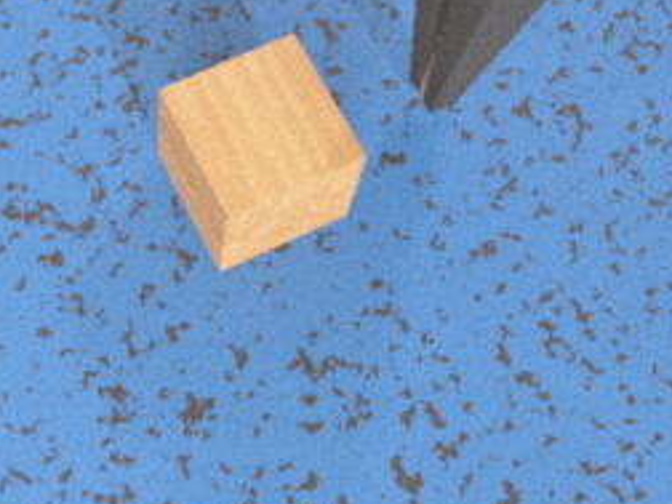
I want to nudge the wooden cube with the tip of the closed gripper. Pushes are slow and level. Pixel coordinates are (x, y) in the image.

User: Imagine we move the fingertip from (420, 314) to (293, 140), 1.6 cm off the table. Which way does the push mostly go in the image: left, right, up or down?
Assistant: up

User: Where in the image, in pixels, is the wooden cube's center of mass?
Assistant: (255, 154)

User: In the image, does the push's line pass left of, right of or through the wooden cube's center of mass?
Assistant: Right of it

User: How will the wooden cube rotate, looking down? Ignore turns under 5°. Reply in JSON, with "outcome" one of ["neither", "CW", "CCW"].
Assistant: {"outcome": "CCW"}
